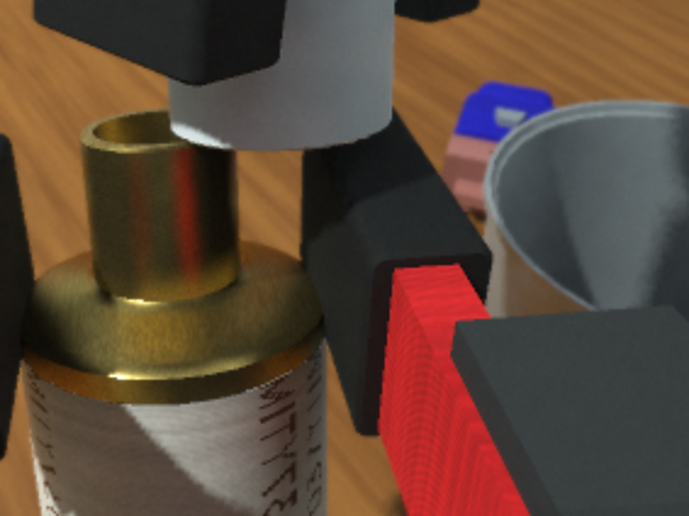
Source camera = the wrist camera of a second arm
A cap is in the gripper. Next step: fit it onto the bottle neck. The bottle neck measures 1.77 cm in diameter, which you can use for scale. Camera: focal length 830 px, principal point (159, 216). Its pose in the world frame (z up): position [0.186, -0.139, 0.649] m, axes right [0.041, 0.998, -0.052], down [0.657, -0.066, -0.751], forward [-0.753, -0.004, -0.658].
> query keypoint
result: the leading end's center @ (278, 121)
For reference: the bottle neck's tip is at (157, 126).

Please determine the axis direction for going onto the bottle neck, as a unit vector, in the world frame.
[0.35, 0.01, -0.94]
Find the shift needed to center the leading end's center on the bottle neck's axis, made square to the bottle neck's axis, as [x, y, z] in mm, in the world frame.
[-5.5, -12.8, -2.1]
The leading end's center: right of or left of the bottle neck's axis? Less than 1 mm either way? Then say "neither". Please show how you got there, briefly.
Leading end at (278, 121), bottle neck at (157, 126)
Gap along the axis ≈ 1.1 mm
Pushed straight on, it lands at (279, 131)
Its miss has a component of 121.6 px right
Scale that way ≈ 9.21 px/mm
Offset = 121.6 / 9.21 = 13.2 mm
Answer: right
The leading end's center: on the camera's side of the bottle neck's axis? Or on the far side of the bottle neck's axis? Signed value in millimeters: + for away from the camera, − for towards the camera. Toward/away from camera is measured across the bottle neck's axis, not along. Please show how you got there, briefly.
Leading end at (278, 121), bottle neck at (157, 126)
Gap along the axis ≈ 1.1 mm
Pushed straight on, it lands at (279, 131)
Its miss has a component of 11.8 px towards the camera
Scale that way ≈ 2.38 px/mm
Offset = 11.8 / 2.38 = 5.0 mm
Answer: -5.0
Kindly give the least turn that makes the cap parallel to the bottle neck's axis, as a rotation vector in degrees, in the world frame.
[0, 0, 0]
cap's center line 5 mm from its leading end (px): (277, 73)
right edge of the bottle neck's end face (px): (235, 122)
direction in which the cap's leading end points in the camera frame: [0.07, 0.93, 0.35]
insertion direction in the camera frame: [0.07, 0.93, 0.35]
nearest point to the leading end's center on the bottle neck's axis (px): (156, 116)
